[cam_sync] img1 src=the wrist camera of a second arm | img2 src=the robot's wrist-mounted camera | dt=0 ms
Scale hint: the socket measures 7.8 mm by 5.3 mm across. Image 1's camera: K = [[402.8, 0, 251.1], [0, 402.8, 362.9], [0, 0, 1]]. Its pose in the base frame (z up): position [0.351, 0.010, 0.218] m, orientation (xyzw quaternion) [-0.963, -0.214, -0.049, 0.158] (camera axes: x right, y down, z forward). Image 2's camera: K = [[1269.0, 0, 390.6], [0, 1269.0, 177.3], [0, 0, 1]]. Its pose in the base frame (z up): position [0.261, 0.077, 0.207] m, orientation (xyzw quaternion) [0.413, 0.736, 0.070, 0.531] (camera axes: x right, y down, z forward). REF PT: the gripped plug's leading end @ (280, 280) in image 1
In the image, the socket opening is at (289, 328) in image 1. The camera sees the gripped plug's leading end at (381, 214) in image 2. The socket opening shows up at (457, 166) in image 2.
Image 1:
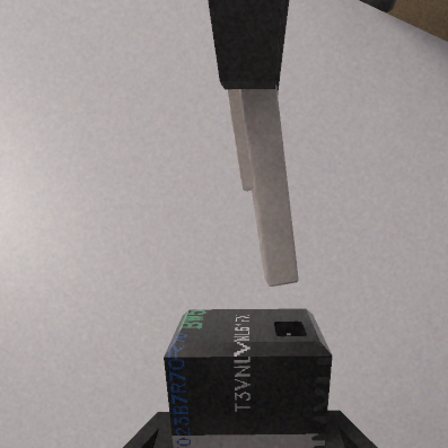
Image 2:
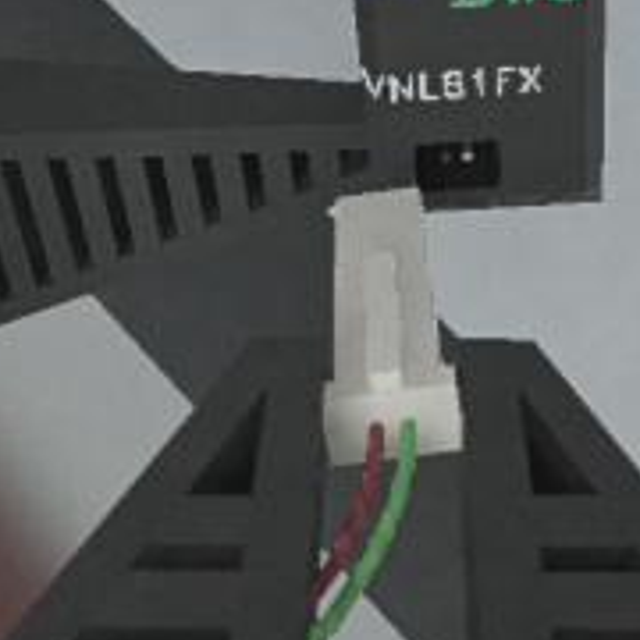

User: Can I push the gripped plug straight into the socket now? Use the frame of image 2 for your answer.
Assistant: No. Tilt the gripped plug's tail end 2° left and 9° to the far side, pivoting on its tip. Turn it 4° clockwise, as seen from its tail end. Shift the gripped plug 6.8 mm right and 2.1 mm to the far side. Then guide it straight in.
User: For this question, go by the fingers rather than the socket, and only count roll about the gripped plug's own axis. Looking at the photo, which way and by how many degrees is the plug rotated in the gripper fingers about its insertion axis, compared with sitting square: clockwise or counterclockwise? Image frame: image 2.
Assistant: counterclockwise, 8°
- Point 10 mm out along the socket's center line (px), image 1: (291, 272)
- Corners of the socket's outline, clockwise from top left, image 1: (273, 321), (301, 321), (307, 336), (276, 336)
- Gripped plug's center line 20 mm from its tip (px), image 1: (261, 133)
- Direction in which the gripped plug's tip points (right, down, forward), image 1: [0.16, 0.91, 0.38]
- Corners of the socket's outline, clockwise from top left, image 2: (412, 144), (499, 138), (501, 187), (416, 192)
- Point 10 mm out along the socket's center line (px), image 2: (462, 230)
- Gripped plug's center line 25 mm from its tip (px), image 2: (390, 384)
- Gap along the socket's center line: 10.3 mm
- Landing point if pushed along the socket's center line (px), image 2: (382, 149)
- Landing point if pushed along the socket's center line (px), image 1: (279, 342)
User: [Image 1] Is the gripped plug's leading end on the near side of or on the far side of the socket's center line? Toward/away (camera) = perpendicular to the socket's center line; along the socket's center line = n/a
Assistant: Near side
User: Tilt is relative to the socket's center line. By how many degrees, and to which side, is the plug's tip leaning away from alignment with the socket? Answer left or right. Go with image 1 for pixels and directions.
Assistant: 9 degrees, right
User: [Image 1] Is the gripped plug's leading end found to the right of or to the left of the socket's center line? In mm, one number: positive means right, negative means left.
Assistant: -1.7
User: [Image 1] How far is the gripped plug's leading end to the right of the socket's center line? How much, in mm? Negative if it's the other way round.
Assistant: -1.7
